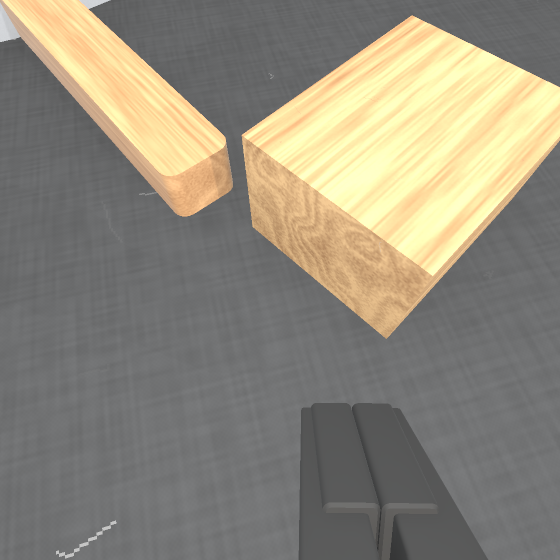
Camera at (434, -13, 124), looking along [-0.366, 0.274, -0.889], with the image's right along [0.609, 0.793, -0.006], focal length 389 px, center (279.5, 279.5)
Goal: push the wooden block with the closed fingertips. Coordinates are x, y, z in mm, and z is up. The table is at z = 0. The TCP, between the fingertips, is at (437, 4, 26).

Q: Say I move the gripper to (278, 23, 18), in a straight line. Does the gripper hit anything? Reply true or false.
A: true
